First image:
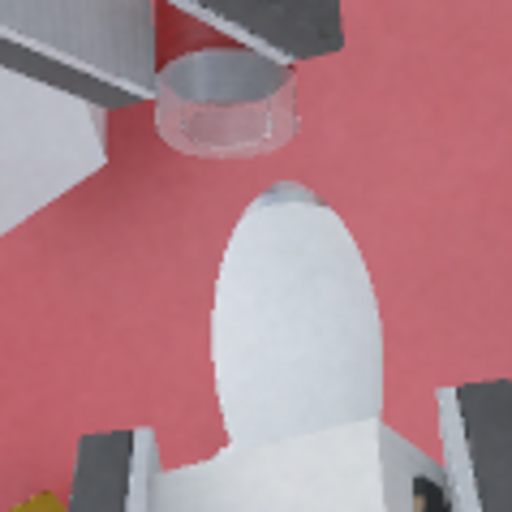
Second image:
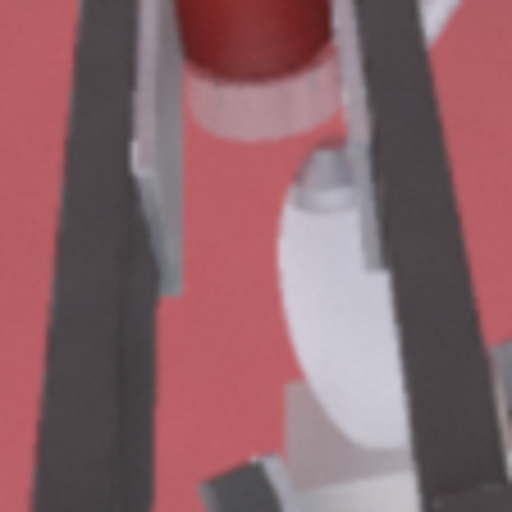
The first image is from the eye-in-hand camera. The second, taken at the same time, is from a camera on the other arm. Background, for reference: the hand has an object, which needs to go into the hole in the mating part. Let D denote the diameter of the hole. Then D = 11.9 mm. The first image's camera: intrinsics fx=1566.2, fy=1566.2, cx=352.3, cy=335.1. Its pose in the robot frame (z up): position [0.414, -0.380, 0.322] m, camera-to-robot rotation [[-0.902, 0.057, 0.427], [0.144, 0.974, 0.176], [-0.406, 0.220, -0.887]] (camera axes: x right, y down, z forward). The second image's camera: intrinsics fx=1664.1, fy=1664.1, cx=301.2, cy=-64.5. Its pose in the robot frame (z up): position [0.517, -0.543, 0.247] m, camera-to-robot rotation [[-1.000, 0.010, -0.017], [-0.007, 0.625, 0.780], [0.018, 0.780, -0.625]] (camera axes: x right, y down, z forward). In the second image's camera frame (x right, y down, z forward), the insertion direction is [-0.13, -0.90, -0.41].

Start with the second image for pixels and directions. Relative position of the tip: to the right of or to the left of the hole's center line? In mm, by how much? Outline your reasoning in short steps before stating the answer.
Tip at (331, 143), hole at (268, 98)
Gap along the axis ≈ 9.3 mm
Pushed straight in, it lands at (322, 79)
Its miss has a component of 55.5 px to the right
Scale that way ≈ 8.13 px/mm
Offset = 55.5 / 8.13 = 6.8 mm
So: 6.8 mm right
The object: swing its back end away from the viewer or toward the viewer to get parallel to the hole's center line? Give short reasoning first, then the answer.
Tip at (331, 143)
50 mm back along its center line: (407, 472)
If it were straight, that would be at (374, 450)
The difference has a component of 29.8 px toward the viewer
At about 5.14 px/mm, that's 29.8 / 5.14 = 5.8 mm
Its back end leans asin(5.8 / 50) = 7° that way, so its tip points away from the viewer
So: away
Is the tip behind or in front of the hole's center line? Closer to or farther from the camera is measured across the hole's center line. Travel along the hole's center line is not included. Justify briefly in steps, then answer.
The second image: tip at (331, 143), hole at (268, 98)
The first image: tip at (285, 190), hole at (228, 129)
Let g be the gap along the axis, d the offset away from the second image's camera, and s the offset to the right in the second image
s ≈ 6.8 mm
In the second image it looks 6.7 mm out along the axis: 0.87 g - 0.49 d + 0.01 s = 6.7
In the first image it looks 8.3 mm out along the axis: 0.91 g + 0.38 d - 0.18 s = 8.3
Solving: g = 9.3 mm, d = 2.9 mm
So: behind
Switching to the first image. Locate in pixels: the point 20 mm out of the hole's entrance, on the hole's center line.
(233, 268)
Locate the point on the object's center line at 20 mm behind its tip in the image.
(296, 324)
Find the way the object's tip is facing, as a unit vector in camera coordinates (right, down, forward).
[-0.09, -0.90, 0.42]
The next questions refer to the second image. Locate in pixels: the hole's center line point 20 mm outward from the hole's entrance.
(290, 234)
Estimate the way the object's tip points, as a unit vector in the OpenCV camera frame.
[-0.21, -0.93, -0.30]
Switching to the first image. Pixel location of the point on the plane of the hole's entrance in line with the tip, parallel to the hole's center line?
(282, 126)
